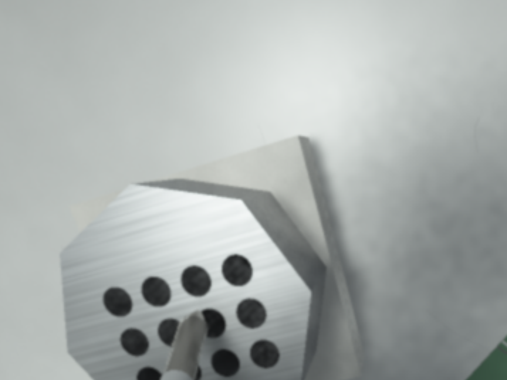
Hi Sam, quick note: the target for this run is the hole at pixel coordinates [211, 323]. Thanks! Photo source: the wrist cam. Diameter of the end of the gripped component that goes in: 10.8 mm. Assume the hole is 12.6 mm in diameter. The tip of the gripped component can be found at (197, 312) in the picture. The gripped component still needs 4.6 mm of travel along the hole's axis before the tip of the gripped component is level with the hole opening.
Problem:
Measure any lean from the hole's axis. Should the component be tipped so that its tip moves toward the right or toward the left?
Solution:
Its tip should move toward the right.

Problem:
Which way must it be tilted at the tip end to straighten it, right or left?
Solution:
right

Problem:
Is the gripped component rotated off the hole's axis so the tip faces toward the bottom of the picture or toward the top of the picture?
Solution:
Up

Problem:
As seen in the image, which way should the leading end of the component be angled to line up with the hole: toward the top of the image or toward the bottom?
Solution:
bottom

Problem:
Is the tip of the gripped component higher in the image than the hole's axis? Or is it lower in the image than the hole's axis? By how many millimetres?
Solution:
Higher, 5.6 mm
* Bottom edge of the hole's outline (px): (212, 338)
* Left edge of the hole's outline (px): (196, 323)
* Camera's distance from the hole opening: 23.8 cm
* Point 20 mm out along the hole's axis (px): (195, 337)
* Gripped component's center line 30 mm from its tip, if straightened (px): (170, 334)
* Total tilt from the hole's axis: 20°
